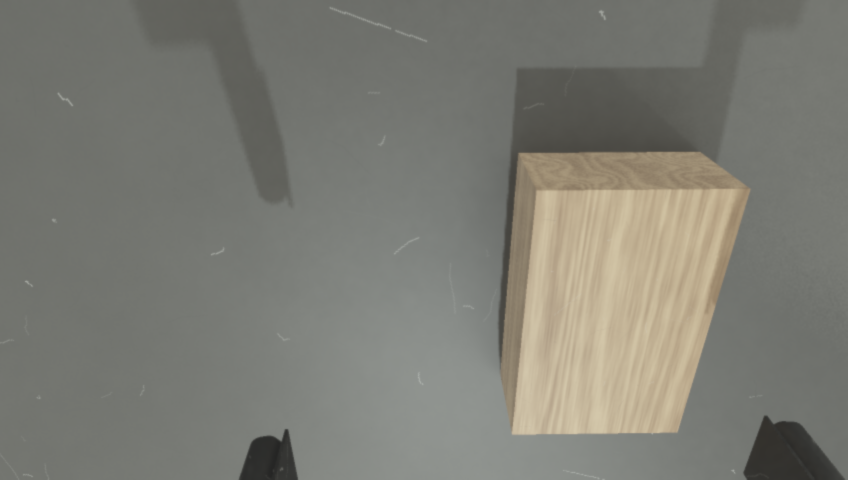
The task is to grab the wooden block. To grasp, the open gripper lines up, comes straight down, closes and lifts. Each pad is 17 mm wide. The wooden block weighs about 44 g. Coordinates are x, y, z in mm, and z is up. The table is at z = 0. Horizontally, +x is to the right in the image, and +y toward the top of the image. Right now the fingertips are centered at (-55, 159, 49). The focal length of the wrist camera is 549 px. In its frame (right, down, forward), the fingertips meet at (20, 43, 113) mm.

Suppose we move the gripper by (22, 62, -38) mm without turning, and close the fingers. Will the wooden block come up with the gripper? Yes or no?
No

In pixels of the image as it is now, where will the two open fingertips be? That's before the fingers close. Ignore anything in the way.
(398, 109) and (839, 96)
